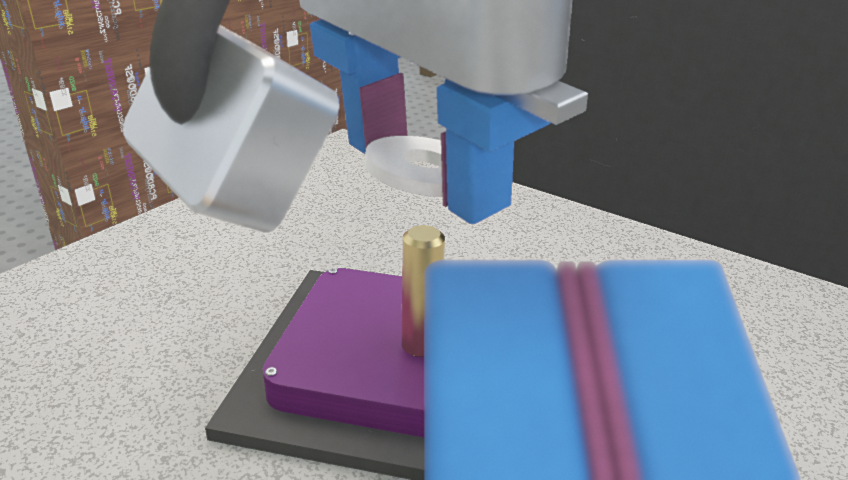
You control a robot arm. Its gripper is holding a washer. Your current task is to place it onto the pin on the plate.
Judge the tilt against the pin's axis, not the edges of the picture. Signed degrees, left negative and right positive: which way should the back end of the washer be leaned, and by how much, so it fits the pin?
-8°

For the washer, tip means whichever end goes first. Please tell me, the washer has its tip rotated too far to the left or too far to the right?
Too far to the left.

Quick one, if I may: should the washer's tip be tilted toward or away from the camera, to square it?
Away

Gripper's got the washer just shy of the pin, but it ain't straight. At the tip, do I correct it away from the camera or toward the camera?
Away

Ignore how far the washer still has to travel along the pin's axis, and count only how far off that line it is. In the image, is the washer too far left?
Yes

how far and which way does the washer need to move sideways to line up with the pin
0.7 mm right

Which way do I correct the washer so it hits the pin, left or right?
right
